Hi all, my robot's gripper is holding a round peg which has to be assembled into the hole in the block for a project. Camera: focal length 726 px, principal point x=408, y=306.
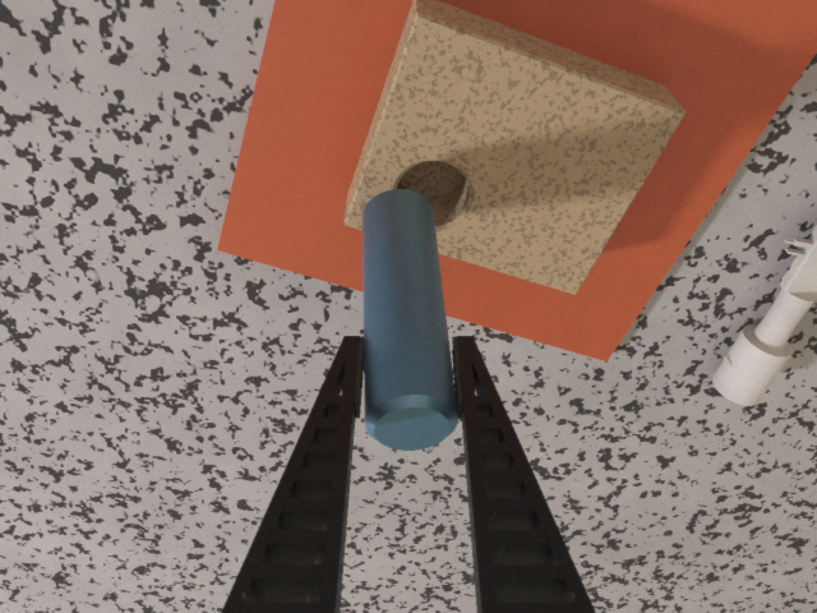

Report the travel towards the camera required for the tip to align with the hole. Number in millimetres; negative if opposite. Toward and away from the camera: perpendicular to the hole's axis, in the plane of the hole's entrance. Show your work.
Tip at x=397, y=213, hole at x=432, y=196
Gap along the axis ≈ 9.9 mm
Pushed straight in, it lands at x=398, y=198
Its miss has a component of 1.1 px farther from the camera
Scale that way ≈ 2.87 px/mm
Offset = 1.1 / 2.87 = 0.4 mm
=> +0.4
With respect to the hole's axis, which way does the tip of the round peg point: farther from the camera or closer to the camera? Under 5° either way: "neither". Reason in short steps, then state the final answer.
If it were straight, the round peg would be seen about 29° from end-on
It's seen about 40° from end-on
Its tail end leans 40 - 29 = 11° farther from the camera, so its tip points closer to the camera
=> closer
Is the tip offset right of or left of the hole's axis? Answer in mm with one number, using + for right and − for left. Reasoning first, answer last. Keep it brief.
Tip at x=397, y=213, hole at x=432, y=196
Gap along the axis ≈ 9.9 mm
Pushed straight in, it lands at x=398, y=198
Its miss has a component of 34.6 px left
Scale that way ≈ 3.2 px/mm
Offset = 34.6 / 3.2 = 10.8 mm
=> -10.8
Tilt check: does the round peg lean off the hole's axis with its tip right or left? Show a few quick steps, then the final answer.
Tip at x=397, y=213
50 mm back along its center line: x=406, y=339
If it were straight, that would be at x=395, y=313
The difference has a component of 9.7 px right
At about 3.99 px/mm, that's 9.7 / 3.99 = 2.4 mm
Its tail end leans asin(2.4 / 50) = 3° that way, so its tip points left
=> left
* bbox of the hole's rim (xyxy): [396, 162, 469, 228]
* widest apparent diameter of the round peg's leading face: 58 px
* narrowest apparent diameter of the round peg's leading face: 45 px
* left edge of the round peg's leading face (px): x=368, y=215
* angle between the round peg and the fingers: 11°
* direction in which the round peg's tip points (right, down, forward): [-0.05, -0.73, 0.68]
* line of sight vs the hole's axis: 28°
